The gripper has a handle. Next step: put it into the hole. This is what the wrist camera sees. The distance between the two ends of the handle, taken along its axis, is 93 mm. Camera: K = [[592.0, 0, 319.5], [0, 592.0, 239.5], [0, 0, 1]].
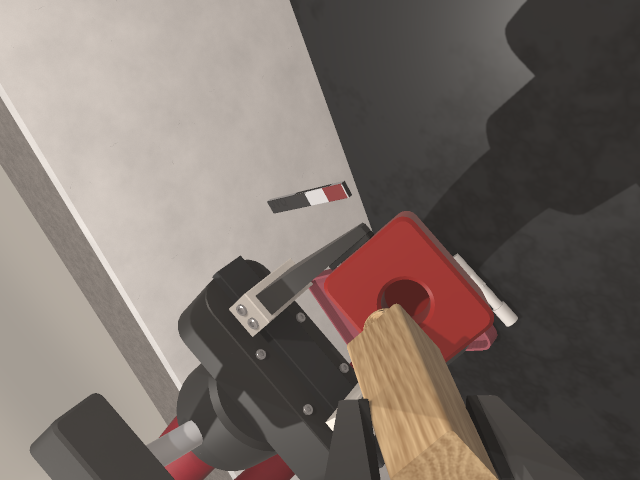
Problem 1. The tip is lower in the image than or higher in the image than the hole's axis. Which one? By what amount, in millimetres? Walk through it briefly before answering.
Tip at (386, 330), hole at (405, 304)
Gap along the axis ≈ 12.0 mm
Pushed straight in, it lands at (388, 321)
Its miss has a component of 17.8 px toward the bottom of the picture
Scale that way ≈ 2.78 px/mm
Offset = 17.8 / 2.78 = 6.4 mm
So: lower, 6.4 mm

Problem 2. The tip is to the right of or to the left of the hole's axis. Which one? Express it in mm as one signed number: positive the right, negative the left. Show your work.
Tip at (386, 330), hole at (405, 304)
Gap along the axis ≈ 12.0 mm
Pushed straight in, it lands at (388, 321)
Its miss has a component of 17.0 px to the left
Scale that way ≈ 2.85 px/mm
Offset = 17.0 / 2.85 = 6.0 mm
So: -6.0

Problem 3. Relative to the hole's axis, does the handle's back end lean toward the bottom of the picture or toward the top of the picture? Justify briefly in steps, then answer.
Tip at (386, 330)
50 mm back along its center line: (409, 388)
If it were straight, that would be at (373, 379)
The difference has a component of 8.4 px toward the bottom of the picture
At about 3.85 px/mm, that's 8.4 / 3.85 = 2.2 mm
Its back end leans asin(2.2 / 50) = 3° that way, so its tip points toward the top of the picture
So: down

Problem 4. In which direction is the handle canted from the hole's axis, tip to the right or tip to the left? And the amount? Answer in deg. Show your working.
Tip at (386, 330)
50 mm back along its center line: (409, 388)
If it were straight, that would be at (373, 379)
The difference has a component of 35.9 px to the right
At about 4.0 px/mm, that's 35.9 / 4.0 = 9.0 mm
Its back end leans asin(9.0 / 50) = 10° that way, so its tip points to the left
So: left, 10°
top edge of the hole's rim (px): (405, 280)
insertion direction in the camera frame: [0.17, -0.10, 0.98]
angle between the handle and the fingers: 11°
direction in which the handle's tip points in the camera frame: [-0.01, -0.14, 0.99]
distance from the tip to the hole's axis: 8.8 mm
